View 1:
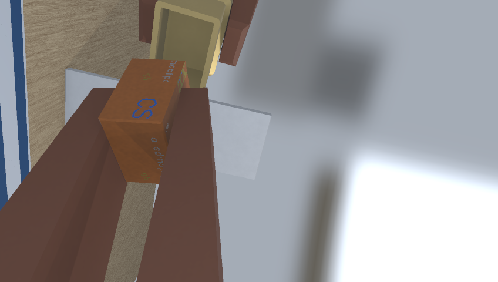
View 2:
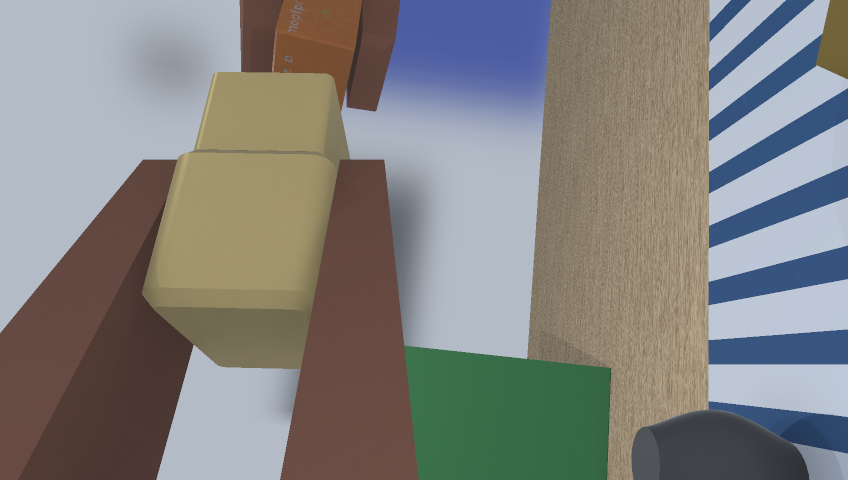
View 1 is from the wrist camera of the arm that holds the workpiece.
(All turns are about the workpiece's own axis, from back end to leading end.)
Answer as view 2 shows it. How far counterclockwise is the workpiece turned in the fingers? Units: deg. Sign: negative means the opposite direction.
-1
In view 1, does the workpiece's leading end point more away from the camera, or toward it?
away
